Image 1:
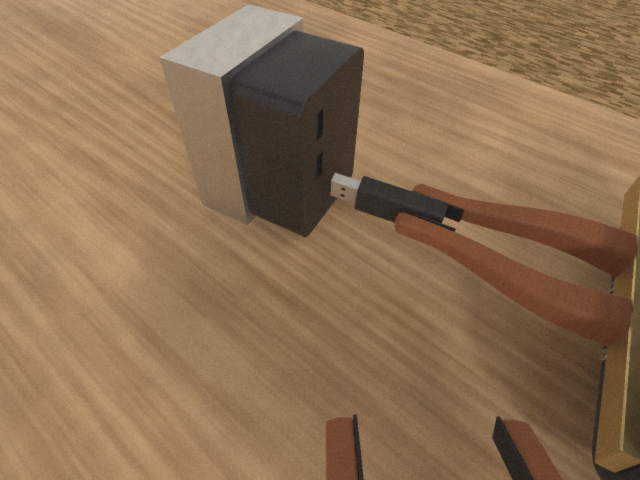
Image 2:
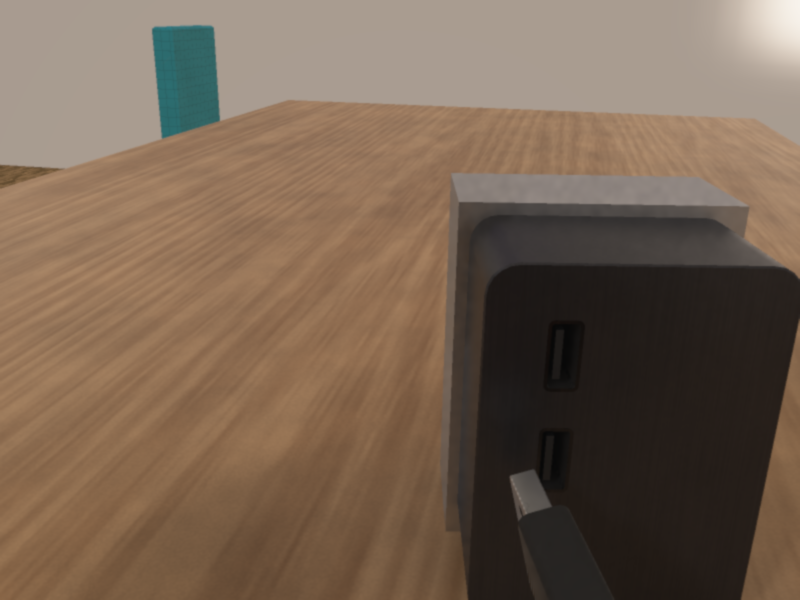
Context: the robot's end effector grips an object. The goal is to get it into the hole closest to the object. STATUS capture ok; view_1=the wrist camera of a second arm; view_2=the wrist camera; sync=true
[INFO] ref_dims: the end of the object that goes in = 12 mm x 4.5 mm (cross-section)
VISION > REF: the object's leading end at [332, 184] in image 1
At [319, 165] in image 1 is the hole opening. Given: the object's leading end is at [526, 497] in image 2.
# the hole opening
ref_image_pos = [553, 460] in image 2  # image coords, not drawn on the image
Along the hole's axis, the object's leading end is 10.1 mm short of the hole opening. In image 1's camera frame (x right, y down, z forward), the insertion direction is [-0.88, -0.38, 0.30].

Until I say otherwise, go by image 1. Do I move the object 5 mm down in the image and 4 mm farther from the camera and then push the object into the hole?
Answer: No. That move goes the wrong way. Swing the object's tail end 2° down in the image and 10° closer to the camera, pivoting on its tip. Roll it 14° clockwise, as seen from its tail end. Move the object 5 mm up in the image and 4 mm farther from the camera. Then push it straight in.
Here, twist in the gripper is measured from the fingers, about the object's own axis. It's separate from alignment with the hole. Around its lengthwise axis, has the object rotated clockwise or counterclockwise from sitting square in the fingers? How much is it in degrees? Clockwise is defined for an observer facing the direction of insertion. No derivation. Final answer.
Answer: 13° counterclockwise
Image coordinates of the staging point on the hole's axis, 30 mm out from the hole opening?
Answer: [380, 188]
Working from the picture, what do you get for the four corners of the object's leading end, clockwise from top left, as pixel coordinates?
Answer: [334, 172], [333, 187], [329, 195], [331, 180]
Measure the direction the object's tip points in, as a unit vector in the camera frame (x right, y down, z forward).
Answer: [-0.93, -0.33, 0.13]
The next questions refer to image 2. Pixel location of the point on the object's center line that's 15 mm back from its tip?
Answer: [554, 560]
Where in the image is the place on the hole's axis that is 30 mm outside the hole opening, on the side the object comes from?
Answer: [589, 569]
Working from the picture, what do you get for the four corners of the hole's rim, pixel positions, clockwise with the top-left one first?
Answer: [542, 430], [570, 431], [564, 489], [537, 489]
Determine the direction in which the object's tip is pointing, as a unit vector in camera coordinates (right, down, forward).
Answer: [-0.15, -0.44, 0.89]
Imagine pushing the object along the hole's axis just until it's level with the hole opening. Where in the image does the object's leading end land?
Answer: [518, 465]
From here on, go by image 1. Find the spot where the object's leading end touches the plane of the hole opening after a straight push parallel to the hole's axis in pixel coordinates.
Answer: [312, 176]
